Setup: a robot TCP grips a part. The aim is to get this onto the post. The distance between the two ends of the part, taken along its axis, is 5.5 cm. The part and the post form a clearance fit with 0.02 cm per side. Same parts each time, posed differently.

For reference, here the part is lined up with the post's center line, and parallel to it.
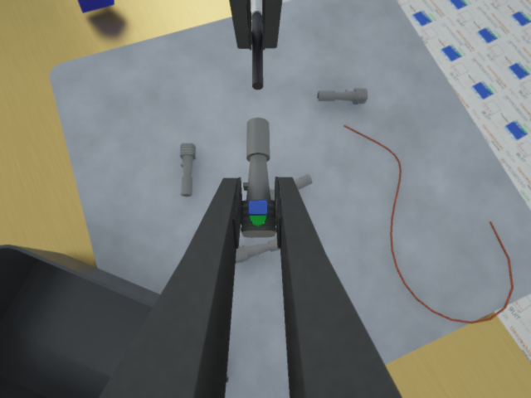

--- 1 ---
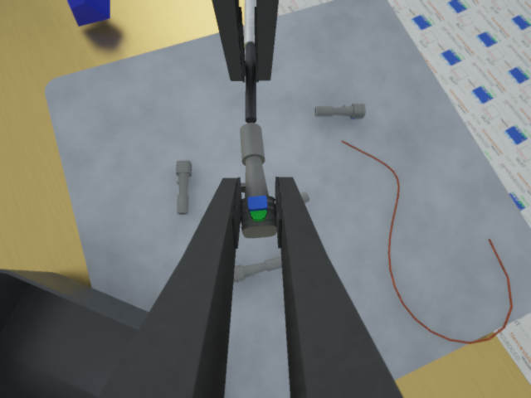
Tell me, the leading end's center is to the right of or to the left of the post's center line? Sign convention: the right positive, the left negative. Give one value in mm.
0
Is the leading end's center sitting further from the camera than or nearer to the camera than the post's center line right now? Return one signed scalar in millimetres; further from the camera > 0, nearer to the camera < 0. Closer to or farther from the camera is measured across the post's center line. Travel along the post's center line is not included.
+1
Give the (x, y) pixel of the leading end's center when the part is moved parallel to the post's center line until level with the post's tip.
(250, 122)

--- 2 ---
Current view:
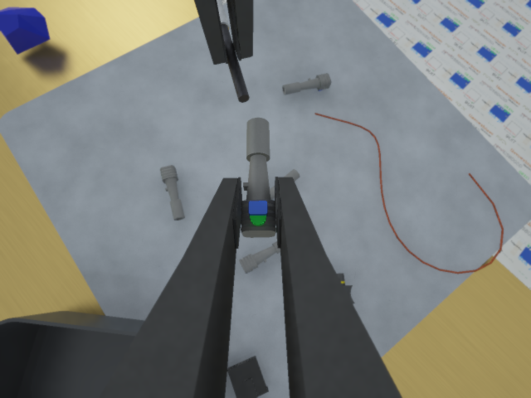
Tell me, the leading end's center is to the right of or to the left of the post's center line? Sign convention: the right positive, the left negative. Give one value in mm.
+3
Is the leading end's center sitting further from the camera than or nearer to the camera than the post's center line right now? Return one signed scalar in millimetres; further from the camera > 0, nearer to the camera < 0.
+1
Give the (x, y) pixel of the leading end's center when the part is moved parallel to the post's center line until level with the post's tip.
(249, 97)

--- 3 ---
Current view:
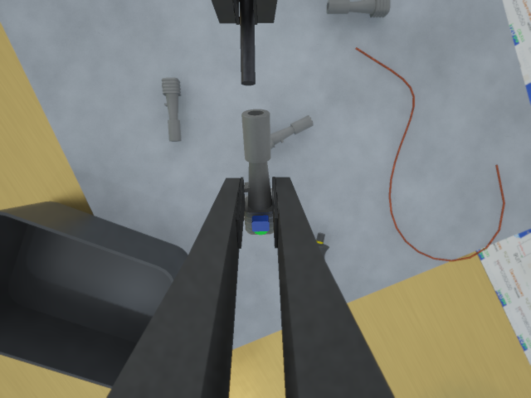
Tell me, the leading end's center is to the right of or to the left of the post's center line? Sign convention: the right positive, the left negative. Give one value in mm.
+3
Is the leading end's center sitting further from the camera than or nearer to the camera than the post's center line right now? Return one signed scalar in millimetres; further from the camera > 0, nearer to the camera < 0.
-5
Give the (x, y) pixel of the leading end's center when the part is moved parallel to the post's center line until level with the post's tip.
(255, 79)

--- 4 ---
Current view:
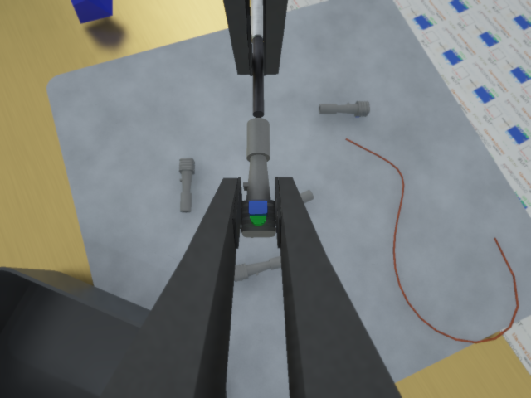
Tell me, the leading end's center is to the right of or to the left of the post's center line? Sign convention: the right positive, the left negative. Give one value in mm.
0
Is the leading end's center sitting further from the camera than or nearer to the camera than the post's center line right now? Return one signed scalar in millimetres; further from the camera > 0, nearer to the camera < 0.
0
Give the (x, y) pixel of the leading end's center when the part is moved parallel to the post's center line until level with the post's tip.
(258, 114)

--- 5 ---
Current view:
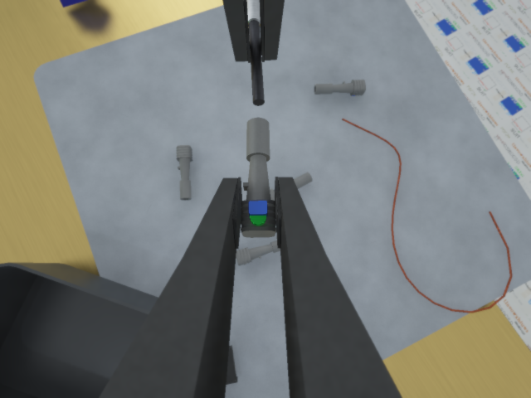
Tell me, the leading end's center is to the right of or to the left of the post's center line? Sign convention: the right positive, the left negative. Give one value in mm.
-1
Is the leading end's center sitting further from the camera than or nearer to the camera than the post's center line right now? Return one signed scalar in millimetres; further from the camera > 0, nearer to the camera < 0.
+2
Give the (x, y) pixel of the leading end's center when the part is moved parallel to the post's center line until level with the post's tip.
(256, 105)
